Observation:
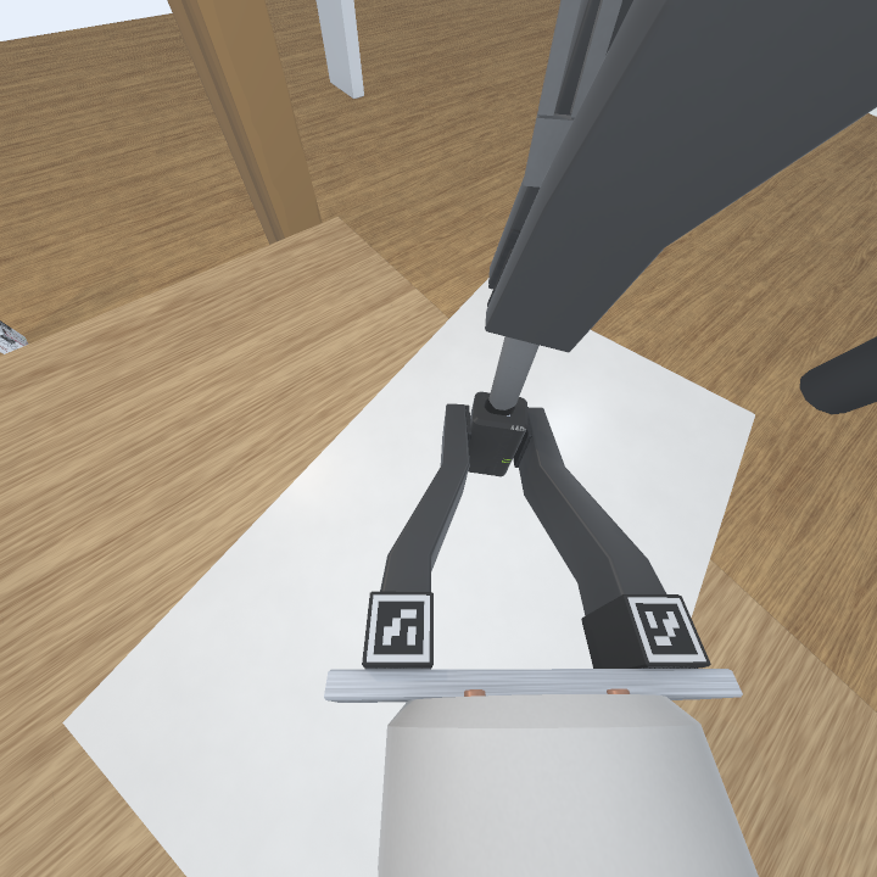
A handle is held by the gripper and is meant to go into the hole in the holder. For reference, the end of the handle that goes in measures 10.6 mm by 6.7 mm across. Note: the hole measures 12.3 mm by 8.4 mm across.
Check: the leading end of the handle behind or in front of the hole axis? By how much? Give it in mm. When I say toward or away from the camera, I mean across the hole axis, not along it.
0 mm
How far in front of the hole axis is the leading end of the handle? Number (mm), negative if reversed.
0
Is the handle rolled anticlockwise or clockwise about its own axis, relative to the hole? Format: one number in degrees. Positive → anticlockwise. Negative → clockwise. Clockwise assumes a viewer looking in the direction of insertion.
0
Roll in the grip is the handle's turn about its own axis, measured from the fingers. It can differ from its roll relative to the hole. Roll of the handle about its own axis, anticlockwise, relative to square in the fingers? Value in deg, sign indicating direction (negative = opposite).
-1
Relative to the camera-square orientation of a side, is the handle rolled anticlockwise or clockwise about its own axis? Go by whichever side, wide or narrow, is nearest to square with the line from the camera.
anticlockwise
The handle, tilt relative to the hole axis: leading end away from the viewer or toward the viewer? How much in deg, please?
away, 7°
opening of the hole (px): (499, 406)
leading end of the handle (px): (501, 405)
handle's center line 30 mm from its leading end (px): (518, 353)
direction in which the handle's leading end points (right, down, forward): [-0.01, 0.46, 0.89]
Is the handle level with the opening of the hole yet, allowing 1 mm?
yes
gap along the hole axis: 0 mm
